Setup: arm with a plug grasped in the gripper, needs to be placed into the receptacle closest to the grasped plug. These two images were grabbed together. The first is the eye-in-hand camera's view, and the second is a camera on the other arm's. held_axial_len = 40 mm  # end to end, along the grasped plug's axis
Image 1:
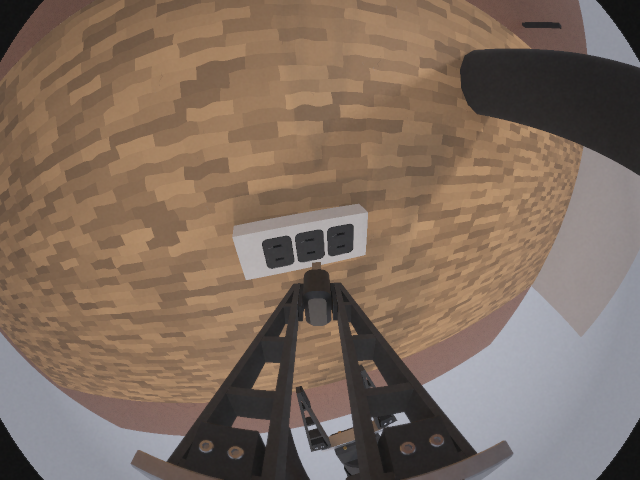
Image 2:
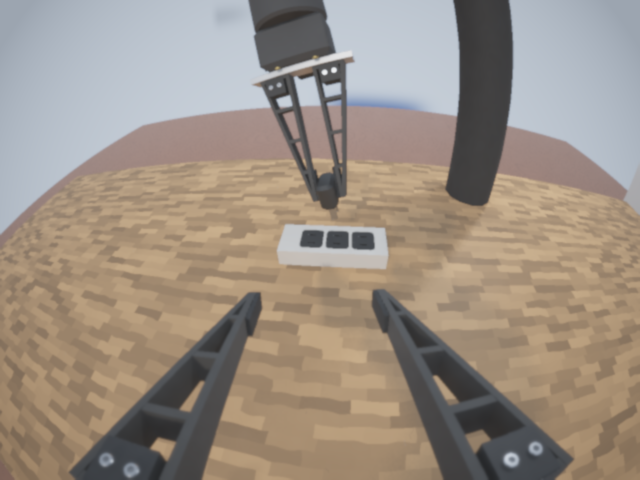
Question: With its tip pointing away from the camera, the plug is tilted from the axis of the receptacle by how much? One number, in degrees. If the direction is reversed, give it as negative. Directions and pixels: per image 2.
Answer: -1
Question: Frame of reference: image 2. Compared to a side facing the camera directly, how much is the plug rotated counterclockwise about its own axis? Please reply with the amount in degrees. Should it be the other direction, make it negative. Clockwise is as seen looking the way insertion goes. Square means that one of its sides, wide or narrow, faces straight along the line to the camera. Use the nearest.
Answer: -13
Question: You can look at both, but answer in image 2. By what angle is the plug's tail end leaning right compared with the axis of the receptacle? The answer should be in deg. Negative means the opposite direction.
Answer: -14
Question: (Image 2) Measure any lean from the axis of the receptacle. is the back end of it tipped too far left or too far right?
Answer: left
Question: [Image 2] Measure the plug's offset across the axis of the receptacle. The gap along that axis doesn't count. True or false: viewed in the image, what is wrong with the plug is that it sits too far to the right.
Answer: False
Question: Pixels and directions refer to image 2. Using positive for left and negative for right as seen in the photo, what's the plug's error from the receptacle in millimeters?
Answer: +2.3 mm
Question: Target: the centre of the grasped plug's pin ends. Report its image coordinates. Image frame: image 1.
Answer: (316, 269)
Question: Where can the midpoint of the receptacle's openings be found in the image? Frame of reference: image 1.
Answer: (310, 246)
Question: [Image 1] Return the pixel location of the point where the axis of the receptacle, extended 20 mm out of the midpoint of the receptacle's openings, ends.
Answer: (316, 260)
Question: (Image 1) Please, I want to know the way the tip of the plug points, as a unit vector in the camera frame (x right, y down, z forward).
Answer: [-0.03, -0.54, 0.84]
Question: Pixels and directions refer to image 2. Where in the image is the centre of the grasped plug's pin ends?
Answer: (335, 215)
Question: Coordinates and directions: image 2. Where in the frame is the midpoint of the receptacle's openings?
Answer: (337, 239)
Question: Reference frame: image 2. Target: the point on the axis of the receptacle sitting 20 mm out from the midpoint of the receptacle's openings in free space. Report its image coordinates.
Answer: (337, 223)
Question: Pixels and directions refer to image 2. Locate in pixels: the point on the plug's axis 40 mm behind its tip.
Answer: (324, 179)
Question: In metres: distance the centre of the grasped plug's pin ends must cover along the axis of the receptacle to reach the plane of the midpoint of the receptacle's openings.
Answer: 0.0299 m
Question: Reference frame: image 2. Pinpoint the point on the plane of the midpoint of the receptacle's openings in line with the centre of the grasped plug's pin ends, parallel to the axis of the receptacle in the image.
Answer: (335, 239)
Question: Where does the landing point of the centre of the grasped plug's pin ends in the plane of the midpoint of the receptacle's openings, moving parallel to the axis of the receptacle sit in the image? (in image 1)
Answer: (307, 247)
